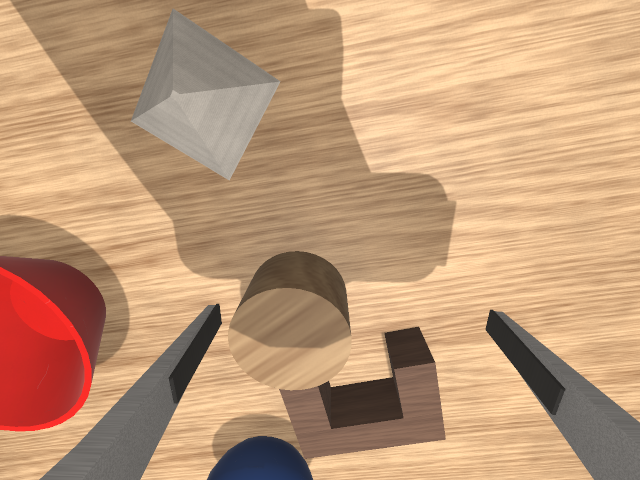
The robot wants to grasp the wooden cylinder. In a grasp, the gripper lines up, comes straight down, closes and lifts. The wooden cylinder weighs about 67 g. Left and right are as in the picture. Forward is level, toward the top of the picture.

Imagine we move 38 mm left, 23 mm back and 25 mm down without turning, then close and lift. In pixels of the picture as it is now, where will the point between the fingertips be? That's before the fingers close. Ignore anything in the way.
(267, 325)

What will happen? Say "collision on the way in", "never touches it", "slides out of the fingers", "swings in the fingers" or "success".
success

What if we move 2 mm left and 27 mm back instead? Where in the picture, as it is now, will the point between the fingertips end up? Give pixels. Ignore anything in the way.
(344, 374)

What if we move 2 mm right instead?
(358, 316)

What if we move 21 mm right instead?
(409, 317)

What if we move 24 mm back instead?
(350, 367)

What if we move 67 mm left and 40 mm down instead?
(211, 266)
